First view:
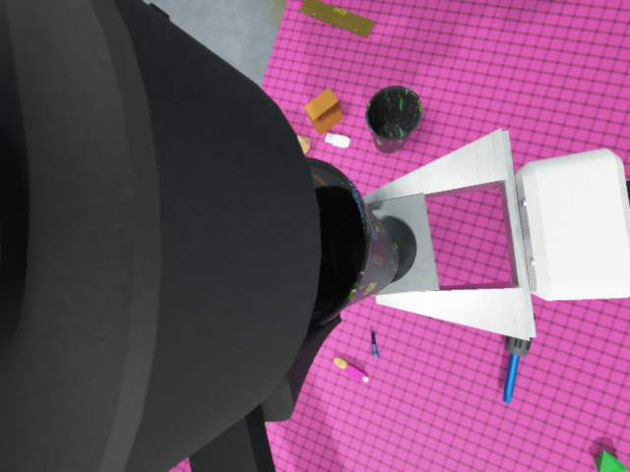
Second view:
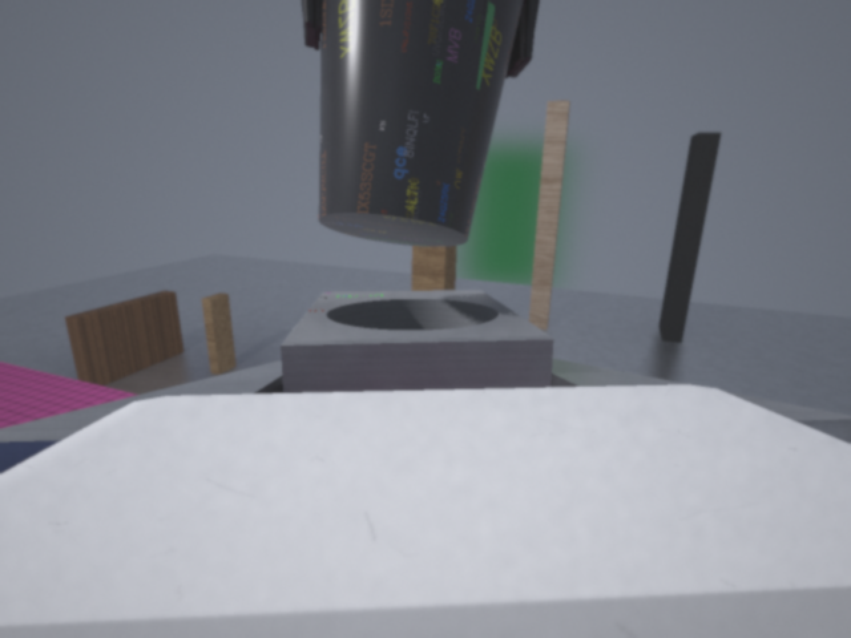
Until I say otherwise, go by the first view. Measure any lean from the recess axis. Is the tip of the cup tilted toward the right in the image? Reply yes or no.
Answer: yes
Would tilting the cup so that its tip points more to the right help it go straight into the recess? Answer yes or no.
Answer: no
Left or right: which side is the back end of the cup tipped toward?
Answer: Left
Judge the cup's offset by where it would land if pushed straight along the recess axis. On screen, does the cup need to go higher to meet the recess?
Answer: Yes
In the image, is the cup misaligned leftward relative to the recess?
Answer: Yes
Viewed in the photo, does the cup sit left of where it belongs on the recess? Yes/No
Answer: Yes
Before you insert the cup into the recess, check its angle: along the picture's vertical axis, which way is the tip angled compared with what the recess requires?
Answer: Down
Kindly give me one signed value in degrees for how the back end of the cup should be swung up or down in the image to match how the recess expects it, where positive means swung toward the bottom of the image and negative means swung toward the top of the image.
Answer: +6.2°
